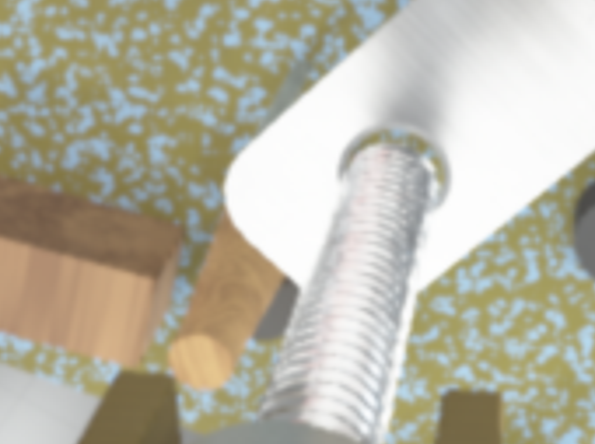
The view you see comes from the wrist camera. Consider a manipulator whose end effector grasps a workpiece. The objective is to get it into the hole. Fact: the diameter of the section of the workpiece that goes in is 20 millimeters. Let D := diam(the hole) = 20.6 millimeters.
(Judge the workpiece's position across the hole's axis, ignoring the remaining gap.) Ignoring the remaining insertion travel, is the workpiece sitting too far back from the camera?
Yes.
